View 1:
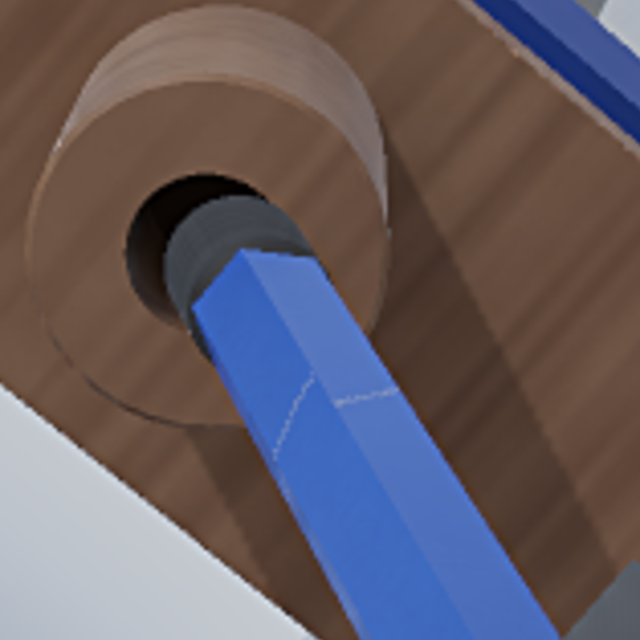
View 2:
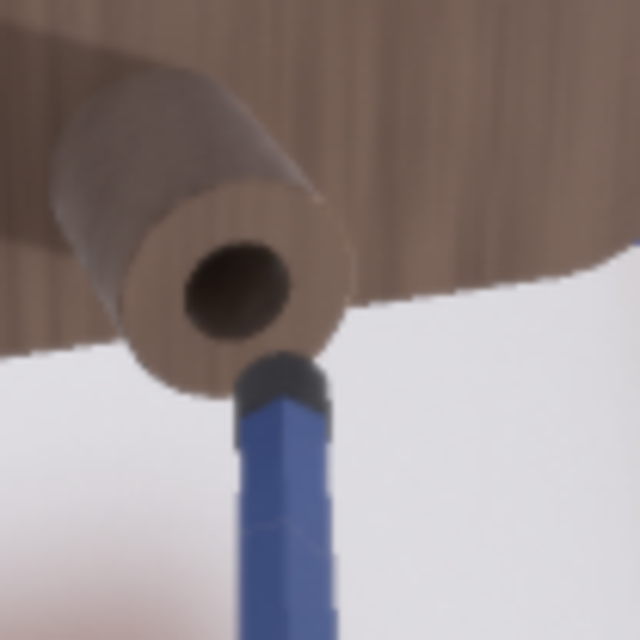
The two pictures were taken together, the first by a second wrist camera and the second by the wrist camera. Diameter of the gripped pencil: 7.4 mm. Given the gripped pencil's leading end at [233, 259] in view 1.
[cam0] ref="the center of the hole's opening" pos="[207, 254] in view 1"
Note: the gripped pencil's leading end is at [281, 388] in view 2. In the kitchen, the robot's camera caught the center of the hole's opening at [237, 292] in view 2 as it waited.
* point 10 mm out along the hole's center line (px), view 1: [200, 288]
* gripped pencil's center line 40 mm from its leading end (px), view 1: [403, 548]
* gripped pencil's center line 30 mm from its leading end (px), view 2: [285, 579]
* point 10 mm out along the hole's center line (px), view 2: [268, 337]
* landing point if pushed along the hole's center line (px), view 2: [237, 323]
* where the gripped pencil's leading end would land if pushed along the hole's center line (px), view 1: [240, 215]
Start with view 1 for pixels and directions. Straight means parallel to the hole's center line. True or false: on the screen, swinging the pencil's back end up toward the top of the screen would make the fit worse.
False
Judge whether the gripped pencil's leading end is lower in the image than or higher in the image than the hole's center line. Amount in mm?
higher, 2.1 mm
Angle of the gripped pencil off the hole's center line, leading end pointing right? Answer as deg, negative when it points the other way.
-12
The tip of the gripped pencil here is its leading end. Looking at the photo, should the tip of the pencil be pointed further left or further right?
It should be pointed further right.
